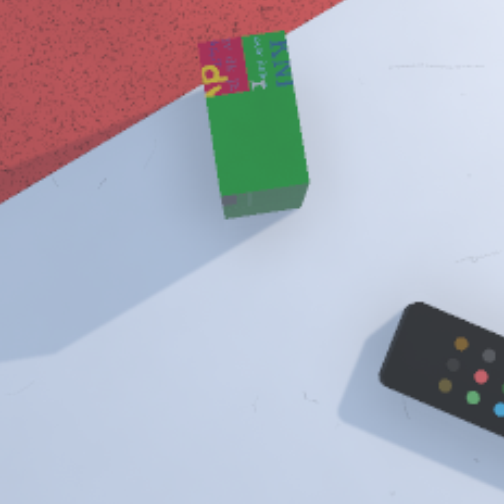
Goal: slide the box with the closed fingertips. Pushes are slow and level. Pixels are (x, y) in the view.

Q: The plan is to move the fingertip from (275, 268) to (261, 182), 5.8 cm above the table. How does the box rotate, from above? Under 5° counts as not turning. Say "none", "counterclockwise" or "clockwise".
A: none
